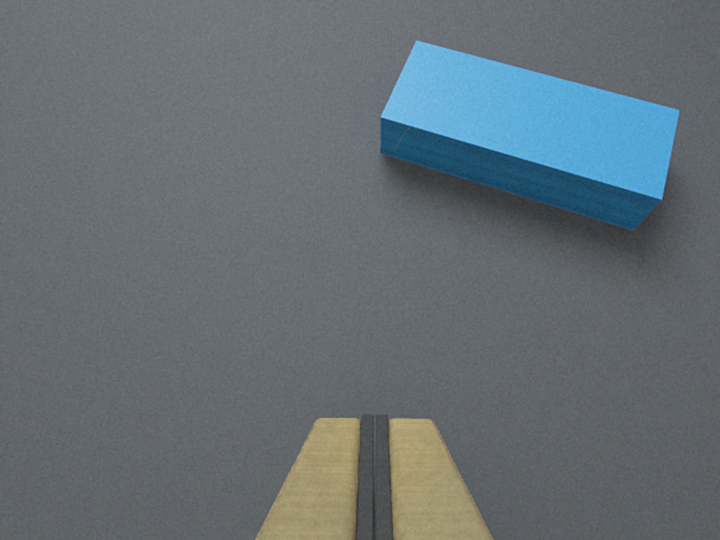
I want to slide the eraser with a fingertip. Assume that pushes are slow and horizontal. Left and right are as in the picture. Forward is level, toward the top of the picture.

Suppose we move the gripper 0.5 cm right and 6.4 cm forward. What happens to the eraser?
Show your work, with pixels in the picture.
The push goes from (374, 440) to (397, 104).
In the picture, it goes mostly up.
The center of mass is at (521, 132). Projected to the push's height, it's at (523, 128).
The push's line passes left of the center of mass.
Pushing up, left of the center of mass, turns it clockwise.
Answer: It slides, and turns clockwise by about 25° (seen from above).

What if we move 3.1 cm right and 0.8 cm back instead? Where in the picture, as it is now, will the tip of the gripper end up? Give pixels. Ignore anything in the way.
(590, 498)
